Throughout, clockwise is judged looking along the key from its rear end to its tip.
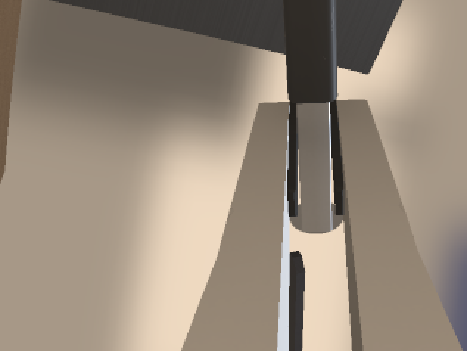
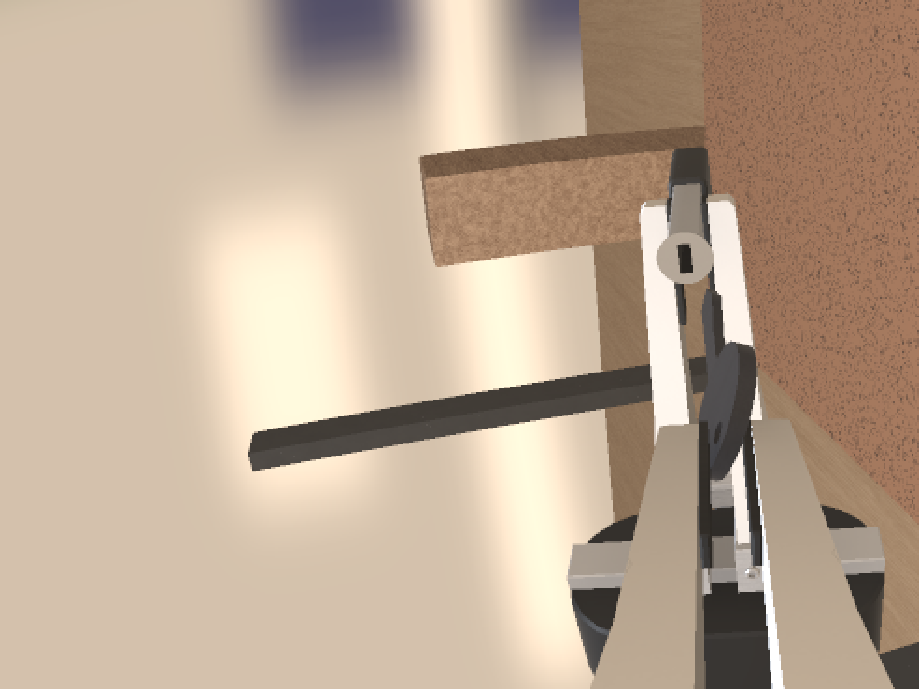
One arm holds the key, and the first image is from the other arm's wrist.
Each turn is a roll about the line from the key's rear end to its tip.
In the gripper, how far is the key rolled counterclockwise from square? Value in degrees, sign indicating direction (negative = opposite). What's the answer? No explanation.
-22

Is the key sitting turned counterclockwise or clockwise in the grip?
clockwise
